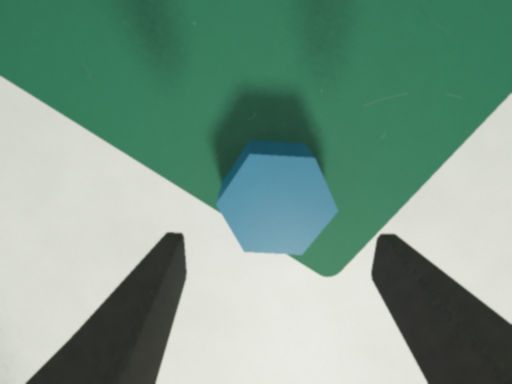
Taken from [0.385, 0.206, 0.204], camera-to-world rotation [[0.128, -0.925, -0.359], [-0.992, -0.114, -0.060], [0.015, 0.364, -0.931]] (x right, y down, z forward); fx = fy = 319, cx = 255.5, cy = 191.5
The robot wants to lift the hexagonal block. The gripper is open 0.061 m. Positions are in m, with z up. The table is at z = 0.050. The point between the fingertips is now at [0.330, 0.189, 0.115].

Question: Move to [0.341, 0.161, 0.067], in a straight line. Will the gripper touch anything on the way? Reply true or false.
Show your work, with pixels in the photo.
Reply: Path of the gripper's tip: [280, 255] to [336, 182]
Height above the table: 0.065 m to 0.017 m
After 0.046 m, a finger hits the hexagonal block at [248, 177].
Answer: true

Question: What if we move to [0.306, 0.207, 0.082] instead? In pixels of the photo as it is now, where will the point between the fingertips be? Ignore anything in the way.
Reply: [226, 257]

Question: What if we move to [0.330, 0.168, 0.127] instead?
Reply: [354, 283]

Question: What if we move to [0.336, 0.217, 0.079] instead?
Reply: [209, 189]

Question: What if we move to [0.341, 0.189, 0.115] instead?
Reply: [285, 226]

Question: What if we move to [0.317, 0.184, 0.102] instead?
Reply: [286, 265]

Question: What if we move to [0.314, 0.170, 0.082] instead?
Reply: [310, 249]
